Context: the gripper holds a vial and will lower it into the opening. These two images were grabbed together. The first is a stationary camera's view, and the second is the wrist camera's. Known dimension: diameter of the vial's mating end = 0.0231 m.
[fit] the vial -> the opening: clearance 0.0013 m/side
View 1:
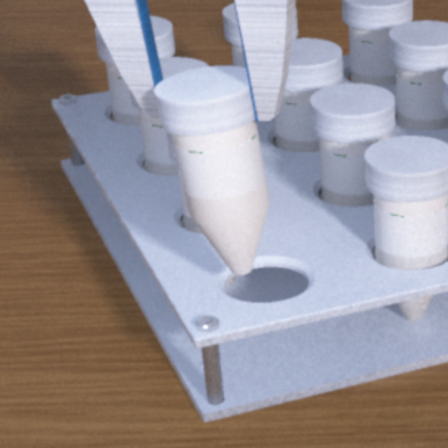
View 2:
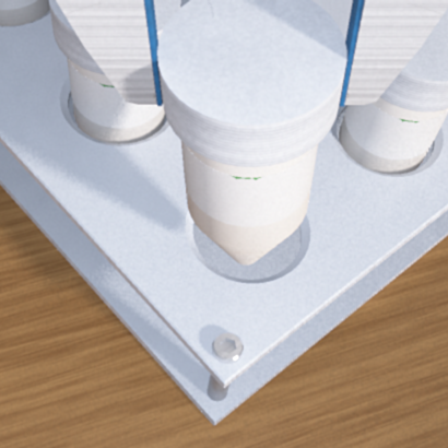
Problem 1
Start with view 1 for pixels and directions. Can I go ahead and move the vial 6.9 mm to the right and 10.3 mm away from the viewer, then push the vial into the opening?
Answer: No. Swing the vial's top 5 deg to the right and 2 deg toward the viewer, pivoting on its tip. Then make that move, and push it straight in.
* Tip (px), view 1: (242, 270)
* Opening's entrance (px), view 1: (266, 278)
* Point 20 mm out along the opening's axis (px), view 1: (261, 219)
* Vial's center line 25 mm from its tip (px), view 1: (226, 192)
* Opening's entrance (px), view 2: (248, 228)
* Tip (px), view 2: (245, 253)
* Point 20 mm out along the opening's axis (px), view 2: (259, 175)
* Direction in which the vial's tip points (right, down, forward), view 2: [0.00, 0.44, 0.90]
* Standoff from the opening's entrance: 9.0 mm
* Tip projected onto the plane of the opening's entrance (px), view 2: (241, 273)
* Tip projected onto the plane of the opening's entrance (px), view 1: (244, 297)
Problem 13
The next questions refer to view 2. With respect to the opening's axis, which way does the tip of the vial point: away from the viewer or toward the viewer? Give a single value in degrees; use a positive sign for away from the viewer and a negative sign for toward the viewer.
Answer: 1
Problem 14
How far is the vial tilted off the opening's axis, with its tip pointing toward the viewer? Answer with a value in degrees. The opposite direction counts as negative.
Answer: -1
